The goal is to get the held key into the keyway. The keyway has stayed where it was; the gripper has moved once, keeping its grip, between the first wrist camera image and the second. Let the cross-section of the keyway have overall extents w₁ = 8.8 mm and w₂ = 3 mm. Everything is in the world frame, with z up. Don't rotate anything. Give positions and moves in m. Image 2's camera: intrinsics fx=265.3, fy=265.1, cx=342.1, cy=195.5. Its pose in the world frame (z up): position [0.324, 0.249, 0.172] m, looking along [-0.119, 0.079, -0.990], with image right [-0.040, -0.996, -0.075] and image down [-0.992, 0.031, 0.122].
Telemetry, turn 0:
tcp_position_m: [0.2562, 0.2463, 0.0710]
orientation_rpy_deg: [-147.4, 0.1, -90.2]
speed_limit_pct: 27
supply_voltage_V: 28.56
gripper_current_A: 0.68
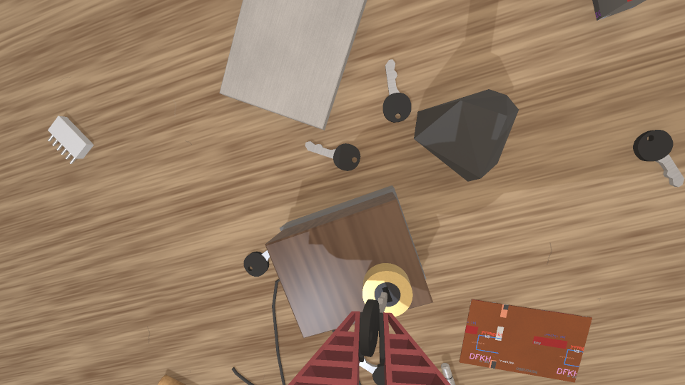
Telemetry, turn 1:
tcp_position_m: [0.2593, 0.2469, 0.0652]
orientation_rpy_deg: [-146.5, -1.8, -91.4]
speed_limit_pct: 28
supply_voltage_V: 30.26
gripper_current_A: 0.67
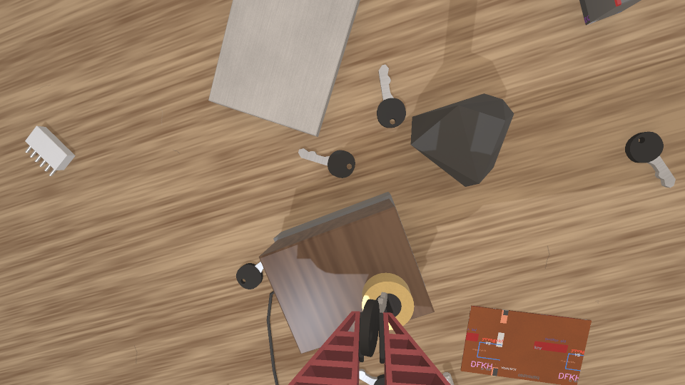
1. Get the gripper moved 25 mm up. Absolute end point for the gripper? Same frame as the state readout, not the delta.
[0.2593, 0.2469, 0.0902]
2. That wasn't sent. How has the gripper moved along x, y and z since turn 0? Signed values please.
[0.0031, 0.0006, -0.0058]
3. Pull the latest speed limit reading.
28%
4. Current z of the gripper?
0.0652 m
